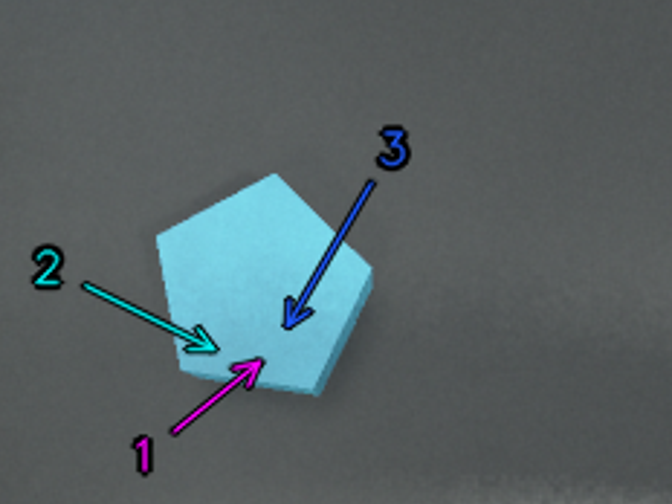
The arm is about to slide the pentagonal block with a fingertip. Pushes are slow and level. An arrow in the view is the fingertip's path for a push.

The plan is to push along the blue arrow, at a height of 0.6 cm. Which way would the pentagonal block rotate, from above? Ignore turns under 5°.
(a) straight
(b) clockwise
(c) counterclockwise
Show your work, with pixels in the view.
The push goes from (371, 183) to (287, 325).
In the view, it goes mostly down.
The center of mass is at (265, 296). Projected to the push's height, it's at (269, 301).
The push's line passes right of the center of mass.
Pushing down, right of the center of mass, turns it clockwise.
Answer: b
